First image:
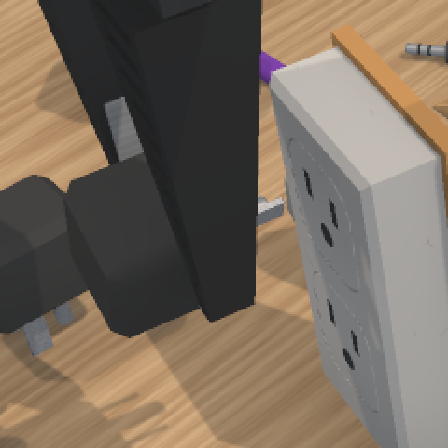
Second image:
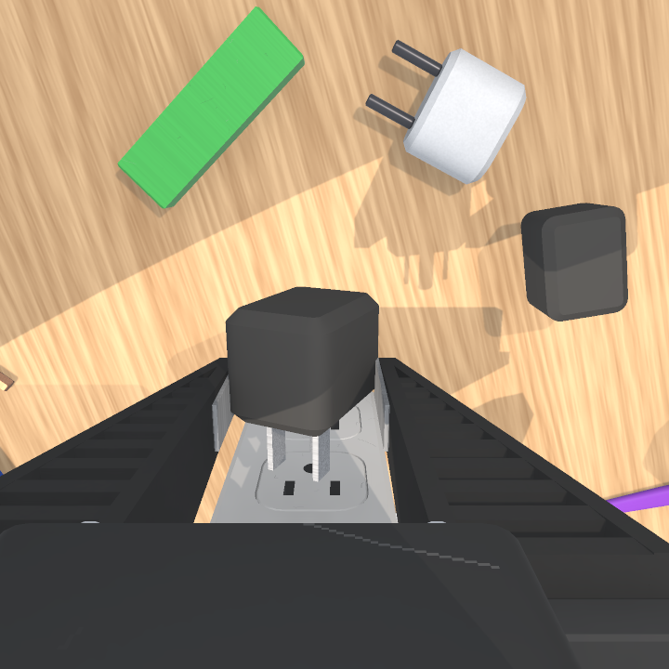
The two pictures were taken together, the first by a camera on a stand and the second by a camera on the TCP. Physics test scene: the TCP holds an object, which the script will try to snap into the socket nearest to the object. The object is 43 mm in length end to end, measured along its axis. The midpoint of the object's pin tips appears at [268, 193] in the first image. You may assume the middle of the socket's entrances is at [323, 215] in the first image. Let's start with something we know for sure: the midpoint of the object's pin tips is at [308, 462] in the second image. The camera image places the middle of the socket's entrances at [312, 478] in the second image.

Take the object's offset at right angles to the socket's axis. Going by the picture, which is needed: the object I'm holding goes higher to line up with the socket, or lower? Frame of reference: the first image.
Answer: lower
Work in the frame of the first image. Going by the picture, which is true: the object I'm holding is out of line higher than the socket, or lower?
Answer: higher
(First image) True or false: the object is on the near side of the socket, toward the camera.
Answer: True
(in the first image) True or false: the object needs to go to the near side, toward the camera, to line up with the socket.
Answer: False
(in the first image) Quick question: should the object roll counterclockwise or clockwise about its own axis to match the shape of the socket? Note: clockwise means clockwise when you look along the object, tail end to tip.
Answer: counterclockwise
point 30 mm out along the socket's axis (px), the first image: [204, 266]
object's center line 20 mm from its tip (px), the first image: [185, 227]
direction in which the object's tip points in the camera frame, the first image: [0.86, -0.42, 0.31]
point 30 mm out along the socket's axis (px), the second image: [311, 379]
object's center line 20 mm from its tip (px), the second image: [307, 389]
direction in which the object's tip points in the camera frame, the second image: [0.00, 0.96, 0.27]
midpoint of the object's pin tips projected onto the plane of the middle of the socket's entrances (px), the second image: [309, 503]
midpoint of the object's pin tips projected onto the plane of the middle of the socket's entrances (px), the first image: [317, 173]
